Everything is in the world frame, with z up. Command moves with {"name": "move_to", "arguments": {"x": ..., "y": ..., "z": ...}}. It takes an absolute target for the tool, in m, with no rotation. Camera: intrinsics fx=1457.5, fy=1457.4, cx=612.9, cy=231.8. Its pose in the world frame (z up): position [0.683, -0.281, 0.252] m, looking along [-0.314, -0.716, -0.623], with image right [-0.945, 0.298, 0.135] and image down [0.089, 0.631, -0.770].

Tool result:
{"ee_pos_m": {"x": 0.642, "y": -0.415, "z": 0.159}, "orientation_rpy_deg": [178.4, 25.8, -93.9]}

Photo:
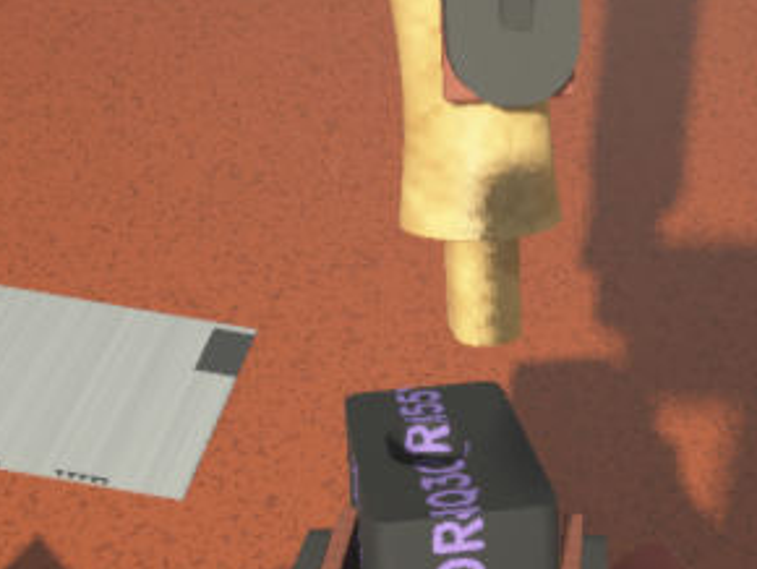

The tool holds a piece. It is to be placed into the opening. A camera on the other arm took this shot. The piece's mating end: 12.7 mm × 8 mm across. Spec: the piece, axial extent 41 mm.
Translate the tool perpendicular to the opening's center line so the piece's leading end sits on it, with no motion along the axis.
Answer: {"name": "move_to", "arguments": {"x": 0.650, "y": -0.414, "z": 0.159}}
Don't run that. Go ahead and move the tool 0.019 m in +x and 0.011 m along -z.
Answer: {"name": "move_to", "arguments": {"x": 0.661, "y": -0.415, "z": 0.148}}
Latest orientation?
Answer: [178.4, 25.8, -93.9]
